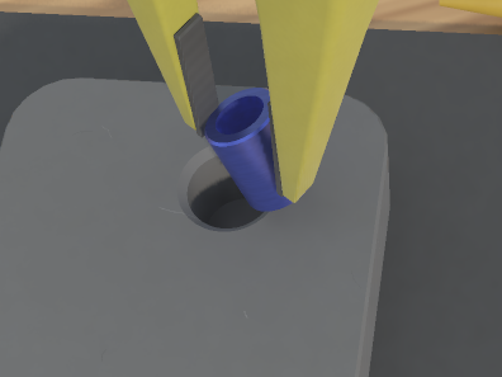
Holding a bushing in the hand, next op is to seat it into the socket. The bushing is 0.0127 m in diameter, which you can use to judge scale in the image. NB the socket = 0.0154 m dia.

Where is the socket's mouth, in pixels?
(228, 185)
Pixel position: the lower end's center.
(280, 182)
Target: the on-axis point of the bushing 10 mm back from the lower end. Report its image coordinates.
(253, 138)
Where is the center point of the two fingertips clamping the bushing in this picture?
(248, 155)
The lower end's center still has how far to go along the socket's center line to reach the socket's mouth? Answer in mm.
5 mm
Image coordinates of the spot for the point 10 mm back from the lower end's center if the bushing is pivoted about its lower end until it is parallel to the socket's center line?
(272, 147)
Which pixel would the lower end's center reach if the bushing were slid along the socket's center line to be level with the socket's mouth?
(284, 198)
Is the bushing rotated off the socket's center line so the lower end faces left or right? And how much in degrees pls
right, 14°
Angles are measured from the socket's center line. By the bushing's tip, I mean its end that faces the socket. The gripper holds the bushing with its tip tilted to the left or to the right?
The tip is tilted to the right.
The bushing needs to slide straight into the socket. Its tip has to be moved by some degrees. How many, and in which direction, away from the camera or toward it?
19 degrees, away from the camera.
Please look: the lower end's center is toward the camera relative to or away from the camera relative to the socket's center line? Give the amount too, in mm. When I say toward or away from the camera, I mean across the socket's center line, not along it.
toward, 6 mm
